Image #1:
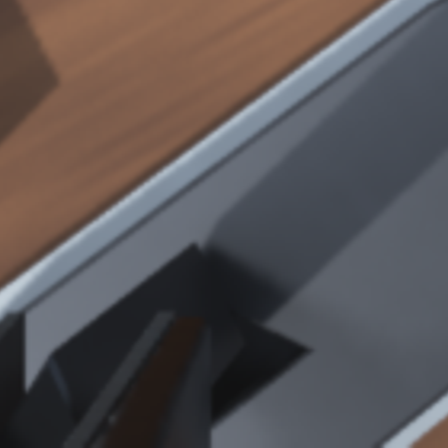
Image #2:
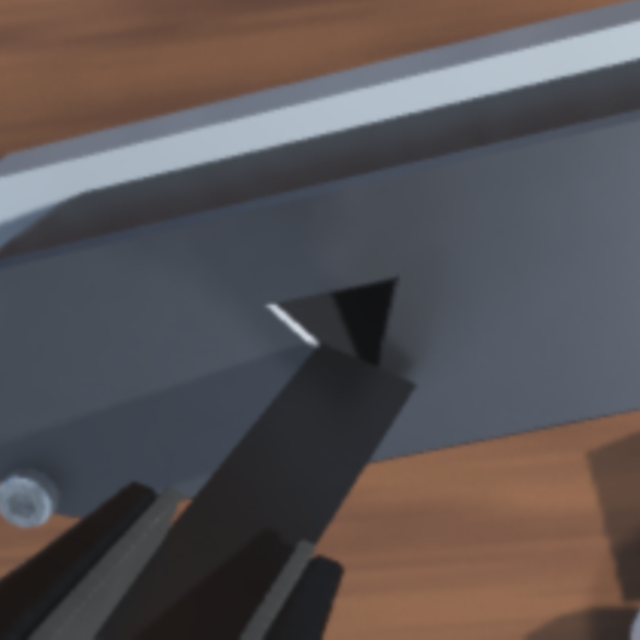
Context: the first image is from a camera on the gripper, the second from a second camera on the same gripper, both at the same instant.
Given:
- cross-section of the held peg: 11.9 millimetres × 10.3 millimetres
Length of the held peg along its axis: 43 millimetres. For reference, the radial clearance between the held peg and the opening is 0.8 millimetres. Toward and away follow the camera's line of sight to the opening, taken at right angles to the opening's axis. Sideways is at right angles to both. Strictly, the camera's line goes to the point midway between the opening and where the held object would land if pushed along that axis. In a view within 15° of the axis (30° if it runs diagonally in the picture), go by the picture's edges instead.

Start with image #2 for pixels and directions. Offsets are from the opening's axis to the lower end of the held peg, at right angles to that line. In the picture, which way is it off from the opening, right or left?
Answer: right
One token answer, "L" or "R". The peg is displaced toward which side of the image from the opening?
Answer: R
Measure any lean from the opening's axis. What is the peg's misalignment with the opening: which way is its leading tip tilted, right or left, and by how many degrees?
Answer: Right, 3 degrees
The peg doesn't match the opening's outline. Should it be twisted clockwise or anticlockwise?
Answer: anticlockwise
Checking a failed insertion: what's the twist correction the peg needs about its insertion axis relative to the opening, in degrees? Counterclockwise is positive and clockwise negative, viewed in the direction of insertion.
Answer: 37°
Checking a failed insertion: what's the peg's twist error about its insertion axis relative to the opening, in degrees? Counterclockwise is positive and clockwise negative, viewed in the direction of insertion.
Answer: -37°
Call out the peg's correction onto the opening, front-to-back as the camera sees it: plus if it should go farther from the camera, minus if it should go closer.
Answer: -4.5 mm
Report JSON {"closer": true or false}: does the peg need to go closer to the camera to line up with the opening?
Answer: {"closer": true}
